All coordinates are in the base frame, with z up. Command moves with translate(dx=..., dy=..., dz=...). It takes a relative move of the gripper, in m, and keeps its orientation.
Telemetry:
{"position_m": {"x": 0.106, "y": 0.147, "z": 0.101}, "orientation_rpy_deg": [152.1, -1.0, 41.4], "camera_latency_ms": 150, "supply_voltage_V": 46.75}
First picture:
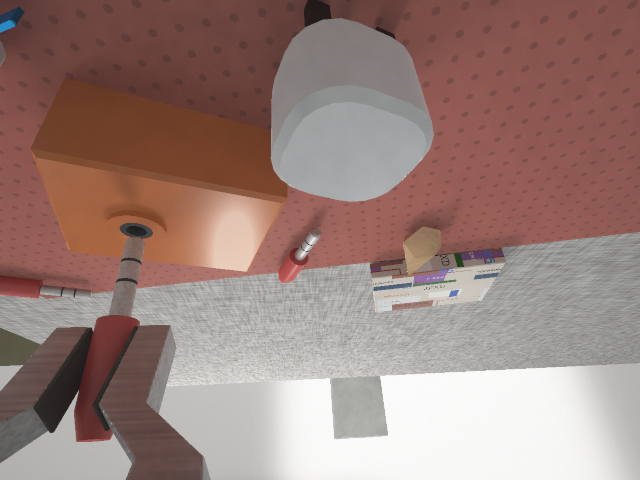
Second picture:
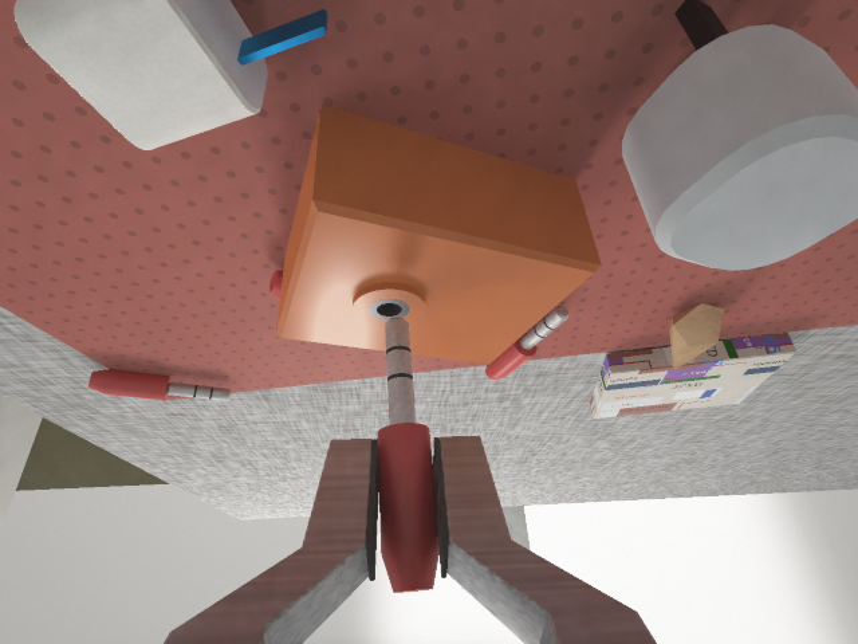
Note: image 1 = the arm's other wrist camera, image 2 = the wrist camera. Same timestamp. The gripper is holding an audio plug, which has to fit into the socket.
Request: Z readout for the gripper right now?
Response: 0.101
